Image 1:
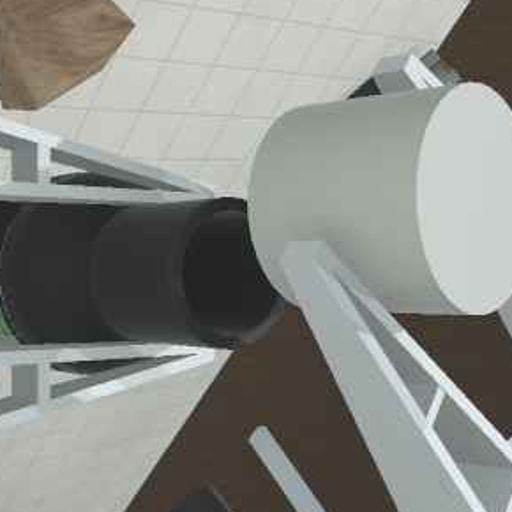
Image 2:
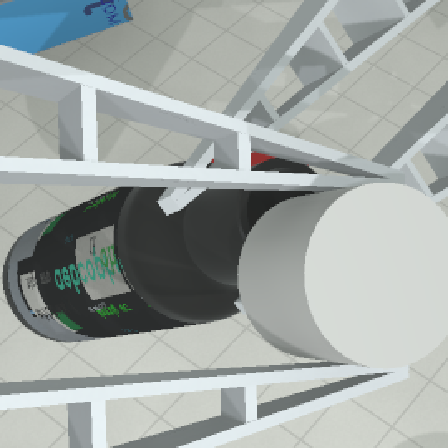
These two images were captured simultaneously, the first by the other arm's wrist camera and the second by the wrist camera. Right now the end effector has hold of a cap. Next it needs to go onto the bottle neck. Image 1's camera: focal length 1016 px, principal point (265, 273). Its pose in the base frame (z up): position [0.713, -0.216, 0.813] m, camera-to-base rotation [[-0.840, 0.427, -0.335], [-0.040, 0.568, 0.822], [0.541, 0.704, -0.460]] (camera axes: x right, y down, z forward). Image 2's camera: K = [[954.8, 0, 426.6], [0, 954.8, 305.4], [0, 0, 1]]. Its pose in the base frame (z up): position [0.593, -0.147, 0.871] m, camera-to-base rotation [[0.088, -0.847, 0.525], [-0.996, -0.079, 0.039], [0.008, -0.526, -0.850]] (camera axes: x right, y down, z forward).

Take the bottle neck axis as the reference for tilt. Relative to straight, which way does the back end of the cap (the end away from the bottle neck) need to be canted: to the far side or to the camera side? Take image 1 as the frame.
Camera side

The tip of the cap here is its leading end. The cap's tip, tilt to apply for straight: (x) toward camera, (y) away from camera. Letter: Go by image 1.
y

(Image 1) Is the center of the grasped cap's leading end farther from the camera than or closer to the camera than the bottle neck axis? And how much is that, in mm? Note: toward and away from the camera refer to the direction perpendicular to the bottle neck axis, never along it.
farther, 7.0 mm

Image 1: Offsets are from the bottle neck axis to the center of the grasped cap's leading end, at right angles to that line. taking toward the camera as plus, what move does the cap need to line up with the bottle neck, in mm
+7.0 mm

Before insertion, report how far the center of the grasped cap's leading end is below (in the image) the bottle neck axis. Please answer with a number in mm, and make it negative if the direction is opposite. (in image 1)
-7.1

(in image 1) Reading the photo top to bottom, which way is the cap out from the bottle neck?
Toward the top
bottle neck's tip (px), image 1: (233, 273)
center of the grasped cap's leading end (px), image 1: (314, 208)
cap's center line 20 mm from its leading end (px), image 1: (470, 199)
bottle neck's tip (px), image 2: (290, 215)
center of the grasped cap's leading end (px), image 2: (313, 277)
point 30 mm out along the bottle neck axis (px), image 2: (417, 178)
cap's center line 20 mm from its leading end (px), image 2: (384, 275)
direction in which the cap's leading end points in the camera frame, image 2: [-0.54, -0.02, 0.84]
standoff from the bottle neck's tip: 6.5 mm
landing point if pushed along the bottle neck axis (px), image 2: (289, 281)
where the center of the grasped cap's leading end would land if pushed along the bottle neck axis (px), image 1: (277, 210)

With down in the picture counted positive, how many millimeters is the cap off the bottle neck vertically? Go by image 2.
9.5 mm

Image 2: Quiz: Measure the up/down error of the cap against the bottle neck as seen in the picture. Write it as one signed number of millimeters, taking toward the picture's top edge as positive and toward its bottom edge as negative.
-9.5 mm
